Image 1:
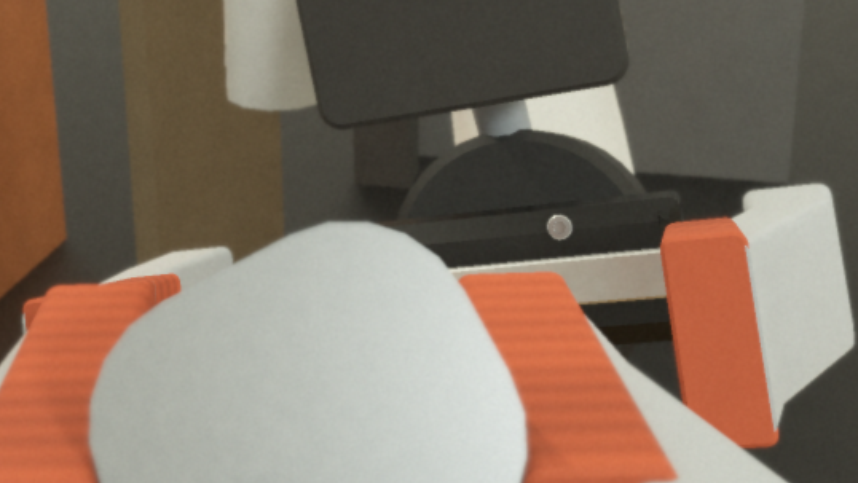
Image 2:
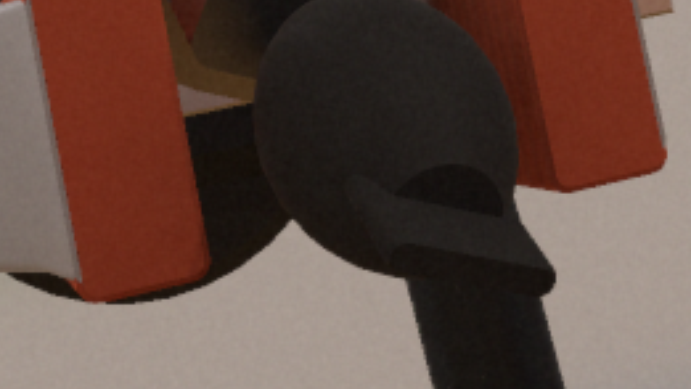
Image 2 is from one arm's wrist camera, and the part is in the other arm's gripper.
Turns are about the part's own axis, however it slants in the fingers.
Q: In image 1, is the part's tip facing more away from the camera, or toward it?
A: away
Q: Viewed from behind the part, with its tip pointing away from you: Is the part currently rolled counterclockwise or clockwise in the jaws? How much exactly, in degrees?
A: 26° counterclockwise
